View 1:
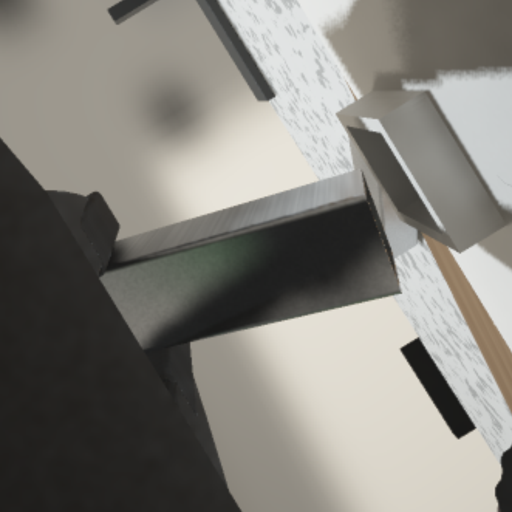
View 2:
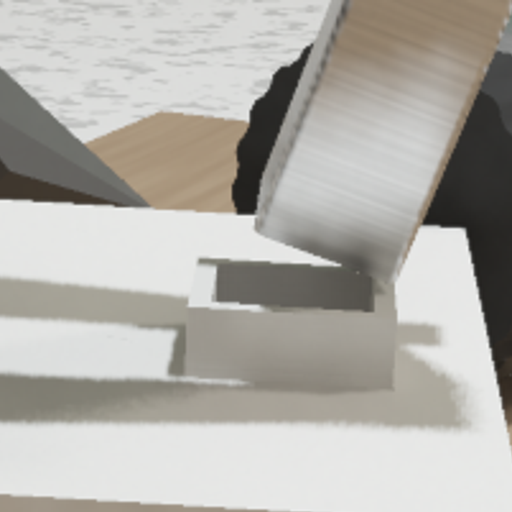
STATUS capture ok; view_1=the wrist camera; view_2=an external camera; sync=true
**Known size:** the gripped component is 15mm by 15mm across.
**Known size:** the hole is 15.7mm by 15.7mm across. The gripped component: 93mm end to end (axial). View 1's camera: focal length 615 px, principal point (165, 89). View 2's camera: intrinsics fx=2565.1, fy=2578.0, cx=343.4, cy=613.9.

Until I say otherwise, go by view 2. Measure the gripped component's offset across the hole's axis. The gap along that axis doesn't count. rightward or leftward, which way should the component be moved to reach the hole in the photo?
leftward
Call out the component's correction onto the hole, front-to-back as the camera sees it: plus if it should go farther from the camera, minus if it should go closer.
-6.6 mm
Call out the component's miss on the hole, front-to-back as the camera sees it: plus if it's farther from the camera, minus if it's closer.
+6.6 mm
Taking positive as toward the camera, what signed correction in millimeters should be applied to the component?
+6.6 mm
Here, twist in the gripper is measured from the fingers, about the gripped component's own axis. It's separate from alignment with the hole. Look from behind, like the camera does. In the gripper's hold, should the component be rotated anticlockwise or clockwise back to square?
It should be rotated clockwise by 2 degrees.
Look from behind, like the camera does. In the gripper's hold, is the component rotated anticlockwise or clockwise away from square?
It's rotated anticlockwise by 2 degrees.
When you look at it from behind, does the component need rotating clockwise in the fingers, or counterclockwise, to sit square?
clockwise
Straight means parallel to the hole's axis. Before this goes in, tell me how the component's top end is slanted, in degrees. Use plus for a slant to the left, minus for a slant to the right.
-17°
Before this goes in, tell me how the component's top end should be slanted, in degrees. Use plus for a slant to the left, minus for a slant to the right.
+17°
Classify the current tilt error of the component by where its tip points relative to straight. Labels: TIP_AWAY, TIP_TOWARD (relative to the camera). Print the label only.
TIP_AWAY
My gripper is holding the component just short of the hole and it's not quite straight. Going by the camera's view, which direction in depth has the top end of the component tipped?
Toward the camera
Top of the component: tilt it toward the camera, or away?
Away
